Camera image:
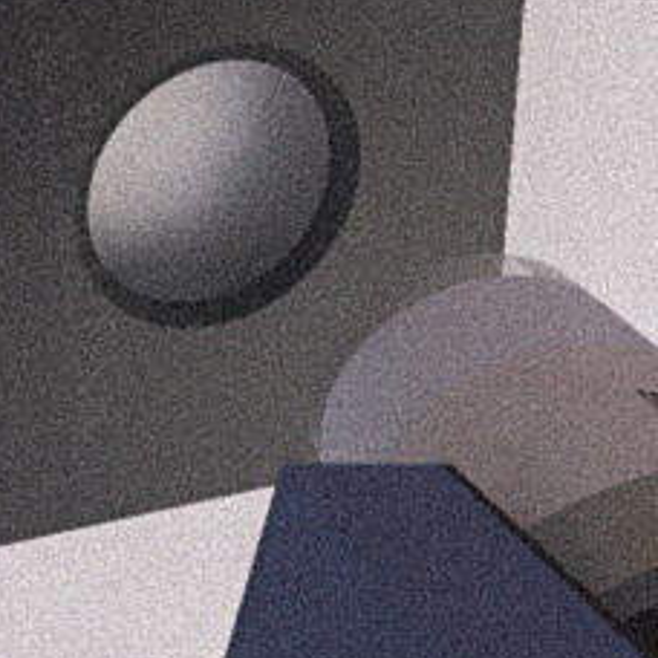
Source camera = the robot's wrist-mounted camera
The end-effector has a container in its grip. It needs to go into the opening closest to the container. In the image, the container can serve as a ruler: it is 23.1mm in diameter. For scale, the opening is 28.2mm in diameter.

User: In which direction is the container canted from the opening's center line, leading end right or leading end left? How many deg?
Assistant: right, 7°

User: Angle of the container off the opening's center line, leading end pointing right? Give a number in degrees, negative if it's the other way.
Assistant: 7
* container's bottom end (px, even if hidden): [443, 376]
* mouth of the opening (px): [214, 195]

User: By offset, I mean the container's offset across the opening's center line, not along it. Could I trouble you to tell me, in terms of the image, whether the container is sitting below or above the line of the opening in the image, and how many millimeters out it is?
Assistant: Below, 3.8 mm

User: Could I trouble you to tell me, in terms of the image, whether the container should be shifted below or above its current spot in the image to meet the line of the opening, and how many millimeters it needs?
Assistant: Above, 3.8 mm
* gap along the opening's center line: 43.3 mm
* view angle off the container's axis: 31°

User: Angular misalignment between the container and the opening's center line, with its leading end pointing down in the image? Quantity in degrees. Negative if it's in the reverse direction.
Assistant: 0
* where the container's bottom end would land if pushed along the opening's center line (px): [276, 229]
